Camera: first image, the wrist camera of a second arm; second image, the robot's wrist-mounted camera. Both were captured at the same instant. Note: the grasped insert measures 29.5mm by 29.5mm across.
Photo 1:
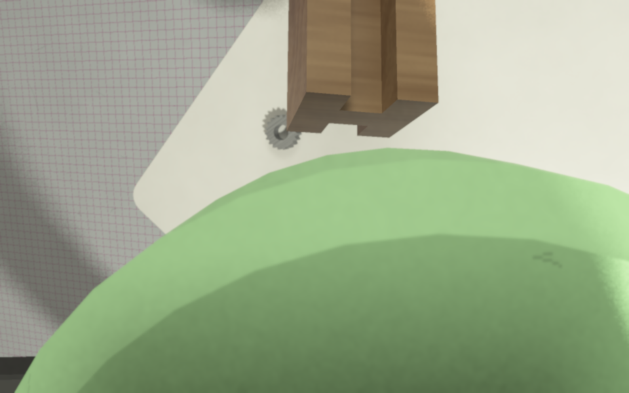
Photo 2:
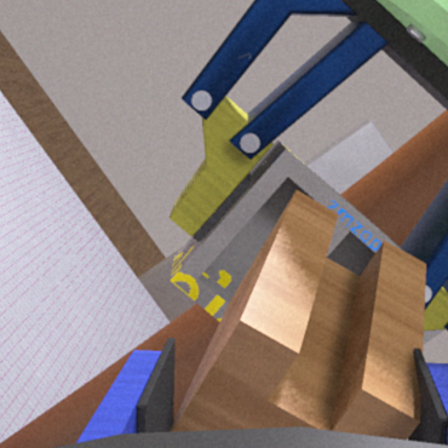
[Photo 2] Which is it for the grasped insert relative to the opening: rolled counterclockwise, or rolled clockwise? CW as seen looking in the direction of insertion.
Counterclockwise
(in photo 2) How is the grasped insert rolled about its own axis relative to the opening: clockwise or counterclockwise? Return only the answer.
Counterclockwise
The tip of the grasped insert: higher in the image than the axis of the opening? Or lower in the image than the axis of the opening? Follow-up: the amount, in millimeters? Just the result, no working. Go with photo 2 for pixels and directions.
4.6 mm higher
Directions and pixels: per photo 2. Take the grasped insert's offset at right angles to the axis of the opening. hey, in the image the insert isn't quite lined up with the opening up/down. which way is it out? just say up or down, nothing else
up
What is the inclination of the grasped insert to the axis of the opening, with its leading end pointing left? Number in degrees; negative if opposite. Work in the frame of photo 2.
-15
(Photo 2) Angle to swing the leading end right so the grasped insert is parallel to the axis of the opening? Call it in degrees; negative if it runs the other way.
-15
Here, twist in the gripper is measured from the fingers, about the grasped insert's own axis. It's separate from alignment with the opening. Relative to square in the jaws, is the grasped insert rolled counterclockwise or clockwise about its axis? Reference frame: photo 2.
Clockwise
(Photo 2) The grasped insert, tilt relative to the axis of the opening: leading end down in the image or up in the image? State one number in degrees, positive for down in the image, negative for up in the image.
-13
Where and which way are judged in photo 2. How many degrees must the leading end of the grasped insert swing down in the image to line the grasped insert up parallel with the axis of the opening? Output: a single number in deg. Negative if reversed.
13
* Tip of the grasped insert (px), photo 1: (354, 118)
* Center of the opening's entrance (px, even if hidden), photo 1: (353, 230)
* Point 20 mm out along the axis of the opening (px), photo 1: (351, 157)
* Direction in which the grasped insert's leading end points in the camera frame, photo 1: [-0.01, 0.99, -0.13]
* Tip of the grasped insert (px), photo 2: (325, 283)
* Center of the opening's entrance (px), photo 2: (293, 270)
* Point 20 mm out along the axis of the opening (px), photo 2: (302, 292)
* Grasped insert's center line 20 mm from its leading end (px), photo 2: (311, 334)
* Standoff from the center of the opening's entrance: 30.4 mm
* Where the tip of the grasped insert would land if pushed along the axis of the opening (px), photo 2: (308, 251)
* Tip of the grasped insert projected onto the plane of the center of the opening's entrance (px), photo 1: (356, 236)
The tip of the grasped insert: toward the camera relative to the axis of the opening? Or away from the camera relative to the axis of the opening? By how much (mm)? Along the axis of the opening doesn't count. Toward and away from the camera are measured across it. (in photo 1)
5.7 mm toward
